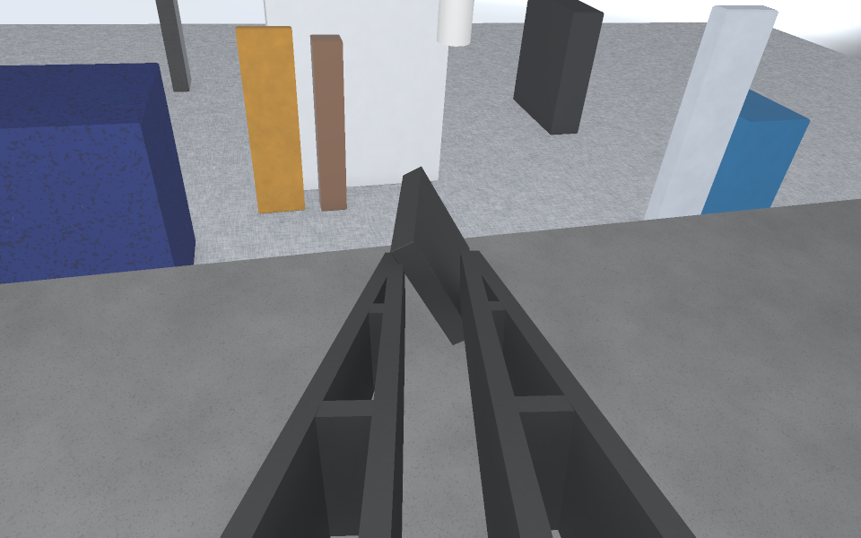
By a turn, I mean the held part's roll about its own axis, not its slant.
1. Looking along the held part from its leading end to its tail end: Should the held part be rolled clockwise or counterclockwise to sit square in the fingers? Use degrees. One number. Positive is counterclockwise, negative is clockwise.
28
